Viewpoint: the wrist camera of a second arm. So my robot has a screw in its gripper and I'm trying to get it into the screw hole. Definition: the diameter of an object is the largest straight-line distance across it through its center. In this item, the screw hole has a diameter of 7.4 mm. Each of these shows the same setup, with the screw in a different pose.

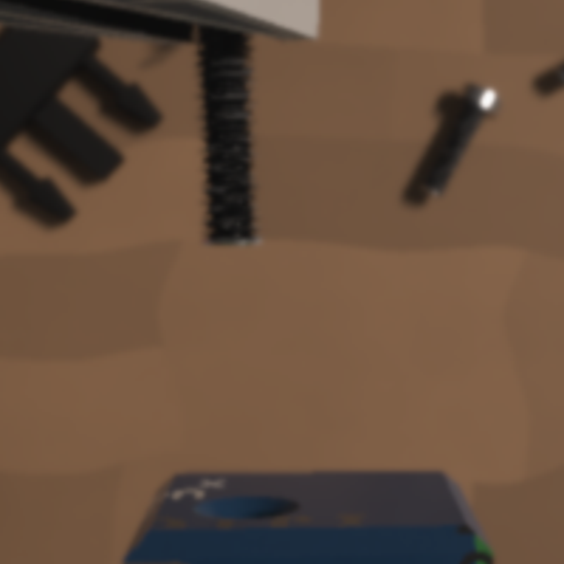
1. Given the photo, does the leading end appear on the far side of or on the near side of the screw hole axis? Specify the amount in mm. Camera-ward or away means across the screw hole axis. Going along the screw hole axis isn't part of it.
3.2 mm to the far side
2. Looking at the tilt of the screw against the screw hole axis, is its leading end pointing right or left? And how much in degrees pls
2 degrees right
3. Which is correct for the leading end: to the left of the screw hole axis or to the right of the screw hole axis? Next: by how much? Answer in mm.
1.2 mm left

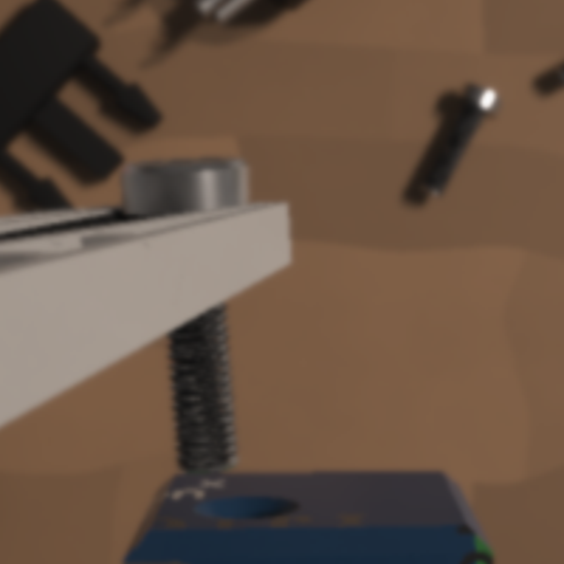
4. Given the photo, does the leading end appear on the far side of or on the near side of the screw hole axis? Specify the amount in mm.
0.8 mm to the far side
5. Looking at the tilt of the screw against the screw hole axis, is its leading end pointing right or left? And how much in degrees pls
3 degrees right
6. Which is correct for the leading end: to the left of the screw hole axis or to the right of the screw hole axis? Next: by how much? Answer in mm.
3.6 mm left

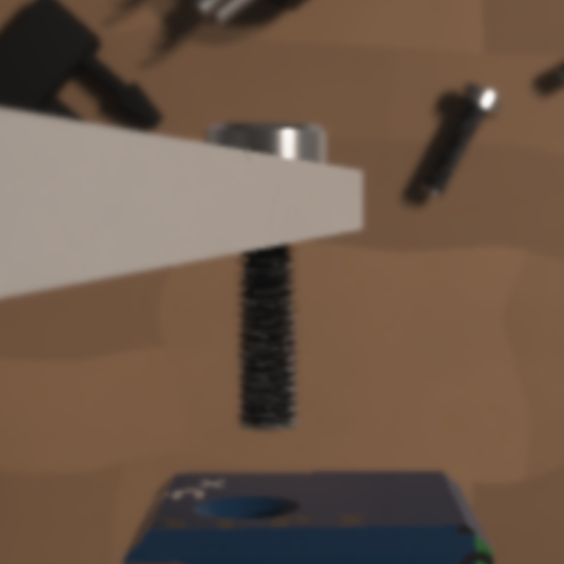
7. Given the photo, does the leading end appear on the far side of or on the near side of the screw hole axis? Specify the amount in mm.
3.2 mm to the far side
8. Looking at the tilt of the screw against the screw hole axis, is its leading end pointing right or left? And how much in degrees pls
0 degrees
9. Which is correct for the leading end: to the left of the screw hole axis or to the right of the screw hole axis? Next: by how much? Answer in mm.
2.0 mm right

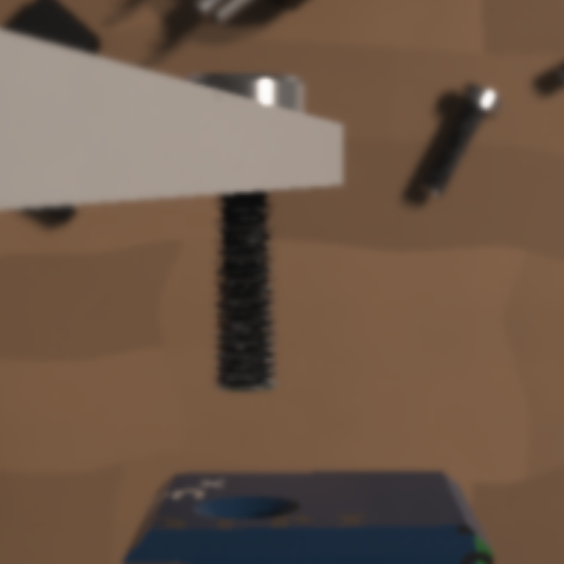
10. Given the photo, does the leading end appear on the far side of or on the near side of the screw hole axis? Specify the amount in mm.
0.0 mm
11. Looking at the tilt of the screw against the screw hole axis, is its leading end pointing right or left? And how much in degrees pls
0 degrees
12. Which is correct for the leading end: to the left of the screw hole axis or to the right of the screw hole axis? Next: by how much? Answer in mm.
0.0 mm

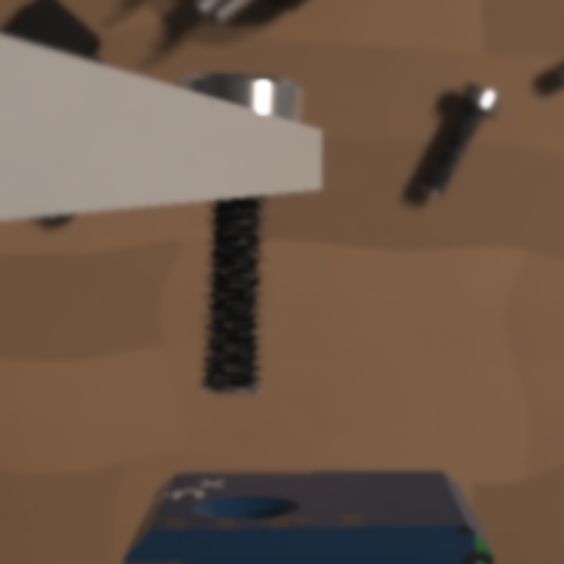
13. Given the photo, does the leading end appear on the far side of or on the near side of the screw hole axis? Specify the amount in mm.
0.6 mm to the near side
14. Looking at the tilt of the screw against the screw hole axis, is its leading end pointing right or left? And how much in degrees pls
2 degrees left
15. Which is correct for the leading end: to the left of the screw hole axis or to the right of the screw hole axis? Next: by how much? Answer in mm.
1.3 mm left

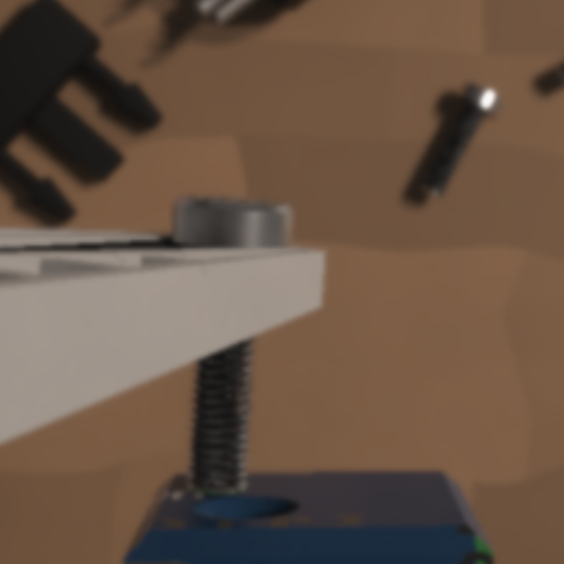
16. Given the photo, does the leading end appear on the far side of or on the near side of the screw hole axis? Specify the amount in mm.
7.6 mm to the far side
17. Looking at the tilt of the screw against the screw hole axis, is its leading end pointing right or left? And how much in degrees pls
4 degrees left
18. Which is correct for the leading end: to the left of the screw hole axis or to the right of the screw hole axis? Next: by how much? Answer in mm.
2.9 mm left
